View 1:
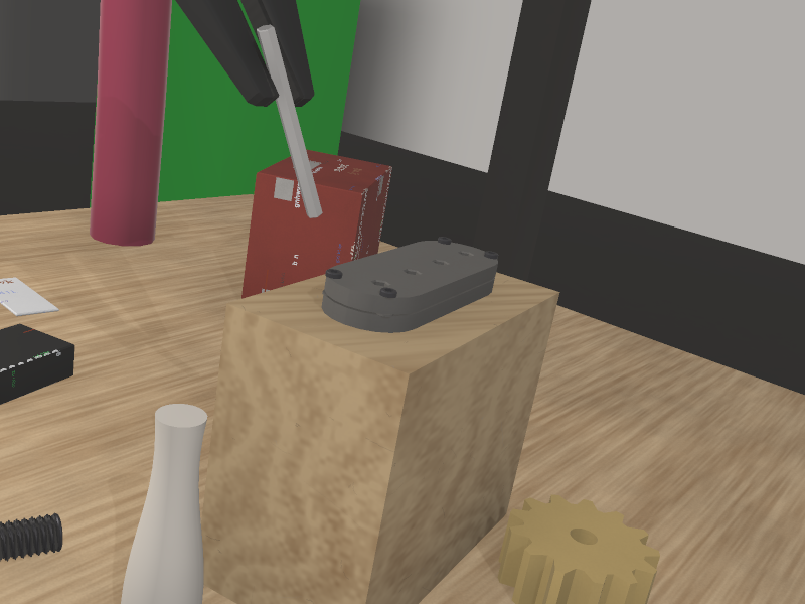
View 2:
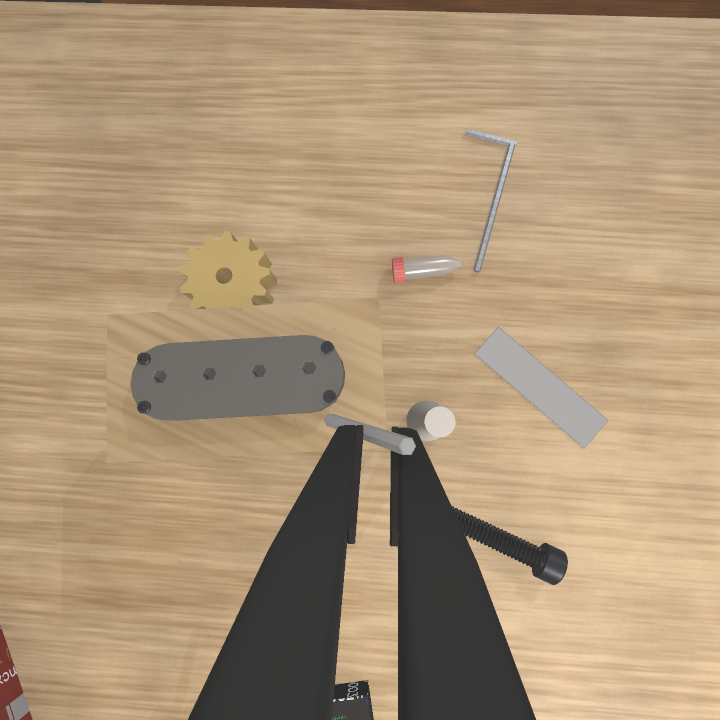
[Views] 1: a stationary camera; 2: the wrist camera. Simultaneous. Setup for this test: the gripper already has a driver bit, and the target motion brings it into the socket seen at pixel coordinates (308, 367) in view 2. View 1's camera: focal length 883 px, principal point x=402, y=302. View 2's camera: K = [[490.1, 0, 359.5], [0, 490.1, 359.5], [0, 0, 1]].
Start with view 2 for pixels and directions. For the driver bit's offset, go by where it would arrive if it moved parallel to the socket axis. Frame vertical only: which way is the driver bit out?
Toward the bottom
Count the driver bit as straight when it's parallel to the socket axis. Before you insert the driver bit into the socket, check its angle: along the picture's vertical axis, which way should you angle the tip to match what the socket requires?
Down
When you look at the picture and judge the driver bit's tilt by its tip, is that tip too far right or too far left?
The tip is too far left.
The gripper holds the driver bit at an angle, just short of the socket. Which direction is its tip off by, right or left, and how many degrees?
Left, 26 degrees
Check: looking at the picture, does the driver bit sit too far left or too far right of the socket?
Too far right
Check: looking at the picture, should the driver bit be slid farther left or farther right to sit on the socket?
Farther left
